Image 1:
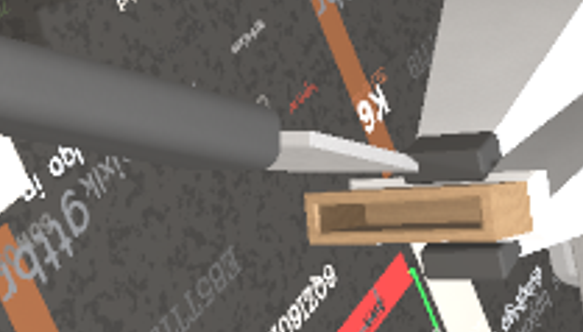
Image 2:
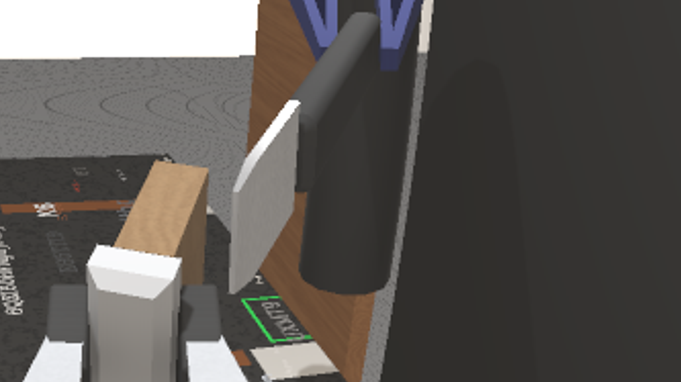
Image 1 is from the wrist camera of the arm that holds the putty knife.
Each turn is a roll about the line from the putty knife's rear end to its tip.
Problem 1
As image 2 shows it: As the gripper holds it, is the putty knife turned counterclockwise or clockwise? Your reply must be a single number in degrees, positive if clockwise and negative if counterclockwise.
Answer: 1
